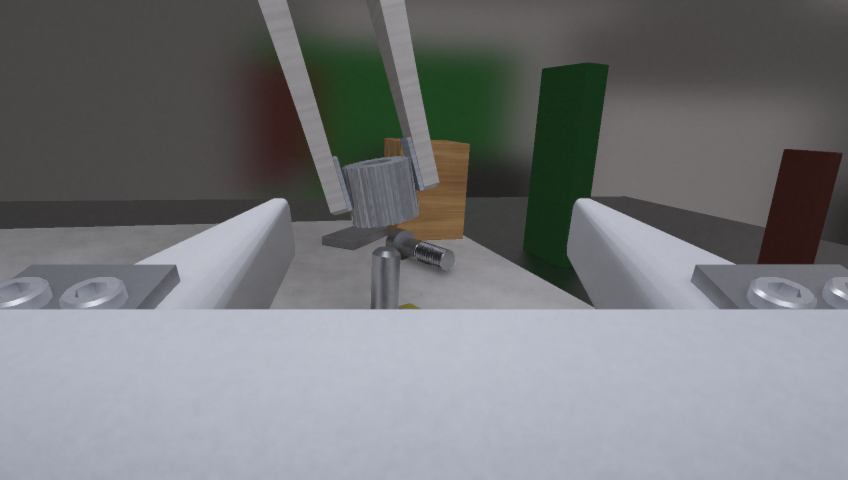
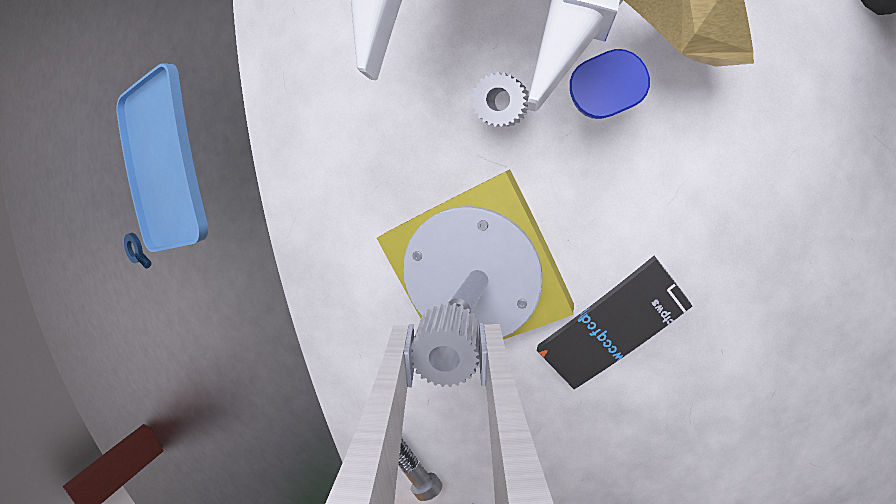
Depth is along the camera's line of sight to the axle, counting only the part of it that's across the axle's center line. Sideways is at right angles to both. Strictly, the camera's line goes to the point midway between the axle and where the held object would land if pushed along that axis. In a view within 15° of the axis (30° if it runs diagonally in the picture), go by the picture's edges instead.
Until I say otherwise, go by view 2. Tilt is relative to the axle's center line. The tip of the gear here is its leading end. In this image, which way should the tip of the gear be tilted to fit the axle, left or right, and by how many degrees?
Right, 10 degrees
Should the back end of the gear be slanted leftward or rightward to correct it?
It should be slanted leftward.
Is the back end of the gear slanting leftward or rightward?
It slants rightward.
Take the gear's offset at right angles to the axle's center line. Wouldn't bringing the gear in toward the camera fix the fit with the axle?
Yes
